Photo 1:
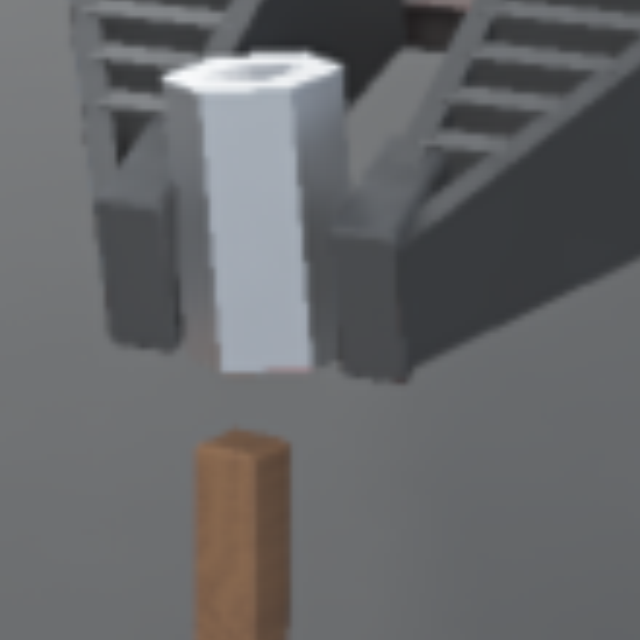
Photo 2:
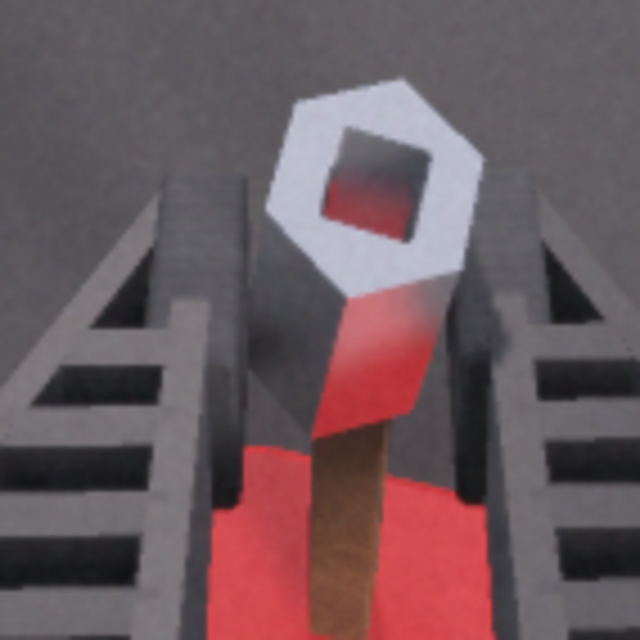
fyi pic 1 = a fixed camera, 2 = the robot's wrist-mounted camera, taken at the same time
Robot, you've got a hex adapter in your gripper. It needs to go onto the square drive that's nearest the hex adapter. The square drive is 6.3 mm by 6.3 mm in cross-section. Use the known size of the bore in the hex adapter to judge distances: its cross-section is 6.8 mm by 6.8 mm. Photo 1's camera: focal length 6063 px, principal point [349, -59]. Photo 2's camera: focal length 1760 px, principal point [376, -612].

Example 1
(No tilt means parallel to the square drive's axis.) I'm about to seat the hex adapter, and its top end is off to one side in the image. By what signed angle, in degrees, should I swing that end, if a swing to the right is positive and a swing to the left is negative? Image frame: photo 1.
5°

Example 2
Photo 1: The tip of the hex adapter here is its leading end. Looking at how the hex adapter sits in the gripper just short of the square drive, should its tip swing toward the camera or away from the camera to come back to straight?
Its tip should swing 3° away from the camera.

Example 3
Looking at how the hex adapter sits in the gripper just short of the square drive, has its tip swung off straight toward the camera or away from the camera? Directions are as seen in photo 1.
Its tip has swung 3° toward the camera.

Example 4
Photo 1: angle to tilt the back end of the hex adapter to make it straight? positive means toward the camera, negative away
+3°

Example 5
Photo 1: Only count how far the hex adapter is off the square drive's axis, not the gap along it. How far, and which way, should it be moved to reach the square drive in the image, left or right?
2.7 mm left

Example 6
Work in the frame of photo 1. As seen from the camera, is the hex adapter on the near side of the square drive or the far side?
far

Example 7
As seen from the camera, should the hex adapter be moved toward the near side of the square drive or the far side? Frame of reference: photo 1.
near
